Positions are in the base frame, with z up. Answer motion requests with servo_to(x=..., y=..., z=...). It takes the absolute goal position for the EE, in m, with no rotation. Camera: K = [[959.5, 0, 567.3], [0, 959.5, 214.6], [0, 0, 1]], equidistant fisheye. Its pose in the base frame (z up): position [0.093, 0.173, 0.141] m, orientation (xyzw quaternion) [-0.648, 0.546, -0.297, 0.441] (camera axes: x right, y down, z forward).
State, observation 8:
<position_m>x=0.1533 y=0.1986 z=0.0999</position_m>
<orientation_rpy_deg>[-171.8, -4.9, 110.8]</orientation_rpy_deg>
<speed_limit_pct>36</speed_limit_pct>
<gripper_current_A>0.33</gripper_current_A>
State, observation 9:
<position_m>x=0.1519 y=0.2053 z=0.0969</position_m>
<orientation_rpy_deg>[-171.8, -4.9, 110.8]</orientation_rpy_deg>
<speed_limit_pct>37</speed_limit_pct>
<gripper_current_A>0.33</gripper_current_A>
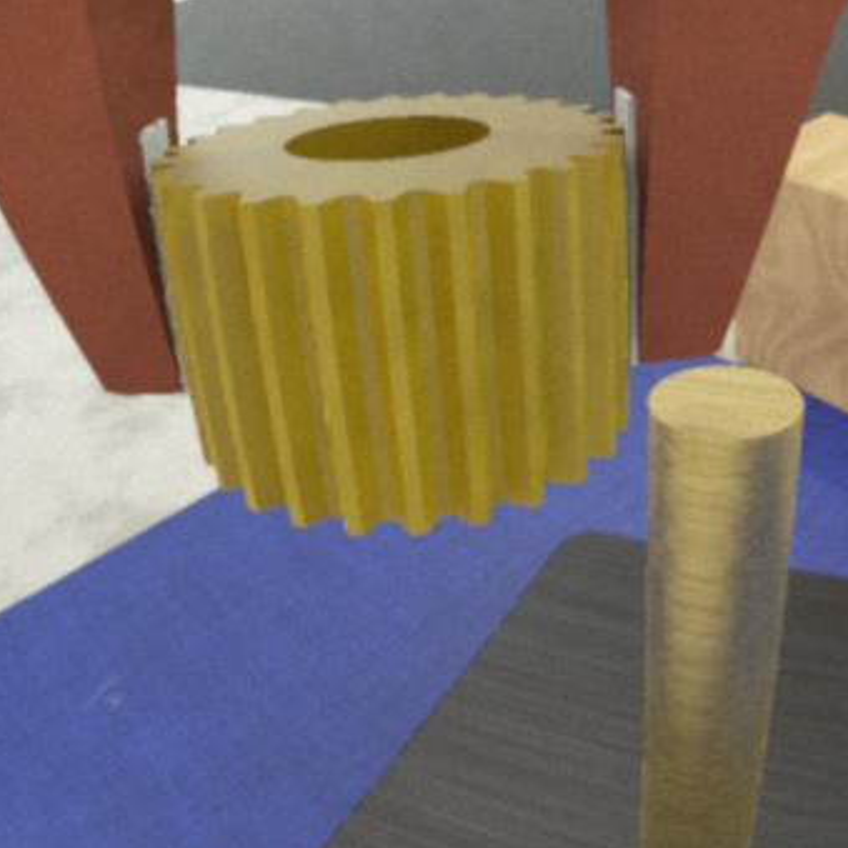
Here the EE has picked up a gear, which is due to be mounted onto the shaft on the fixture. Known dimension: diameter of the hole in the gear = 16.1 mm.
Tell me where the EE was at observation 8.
x=0.1533 y=0.1986 z=0.0999
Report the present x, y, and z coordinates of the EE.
x=0.1519 y=0.2053 z=0.0969
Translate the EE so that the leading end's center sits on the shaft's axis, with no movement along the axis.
servo_to(x=0.1609, y=0.1799, z=0.0947)
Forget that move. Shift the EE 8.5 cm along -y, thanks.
servo_to(x=0.1519, y=0.1203, z=0.0969)
